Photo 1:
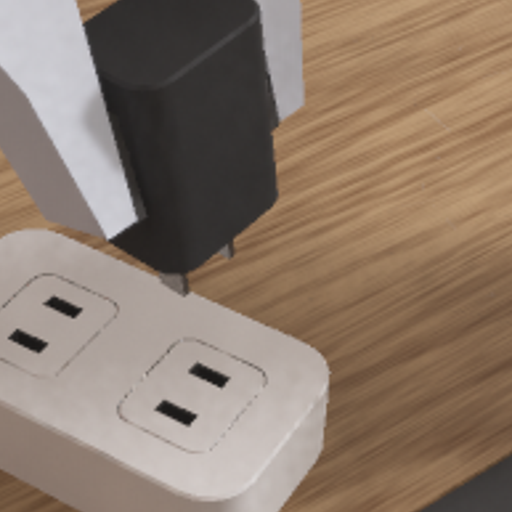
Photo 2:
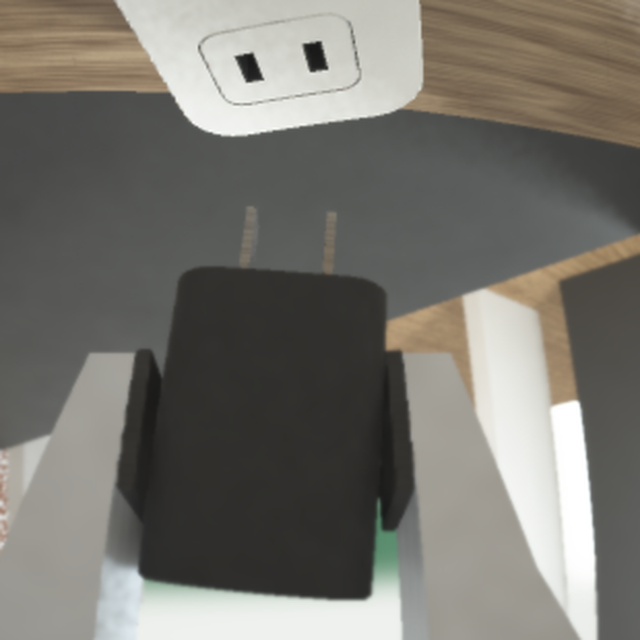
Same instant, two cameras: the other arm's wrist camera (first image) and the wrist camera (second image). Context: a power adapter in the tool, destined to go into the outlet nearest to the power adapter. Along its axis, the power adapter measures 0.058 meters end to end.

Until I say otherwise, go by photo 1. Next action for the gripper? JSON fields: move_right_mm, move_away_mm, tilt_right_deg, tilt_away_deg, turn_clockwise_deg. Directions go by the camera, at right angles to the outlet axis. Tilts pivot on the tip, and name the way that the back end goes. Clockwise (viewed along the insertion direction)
{"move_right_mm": -0.4, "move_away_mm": -0.3, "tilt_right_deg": 7, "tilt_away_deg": 3, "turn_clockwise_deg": -11}
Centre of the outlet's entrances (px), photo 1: [192, 393]
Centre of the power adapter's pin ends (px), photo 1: [198, 270]
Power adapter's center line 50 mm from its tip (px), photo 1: [166, 61]
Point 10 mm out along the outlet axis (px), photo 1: [193, 359]
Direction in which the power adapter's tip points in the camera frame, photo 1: [0.10, 0.73, 0.67]
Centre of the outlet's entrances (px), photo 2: [282, 62]
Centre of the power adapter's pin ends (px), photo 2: [292, 217]
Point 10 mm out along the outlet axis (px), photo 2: [284, 103]
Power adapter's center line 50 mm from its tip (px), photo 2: [261, 534]
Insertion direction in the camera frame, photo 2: [-0.05, -0.96, 0.29]
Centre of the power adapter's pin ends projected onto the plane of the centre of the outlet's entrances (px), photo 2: [284, 62]
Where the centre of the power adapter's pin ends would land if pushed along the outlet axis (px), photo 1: [194, 392]
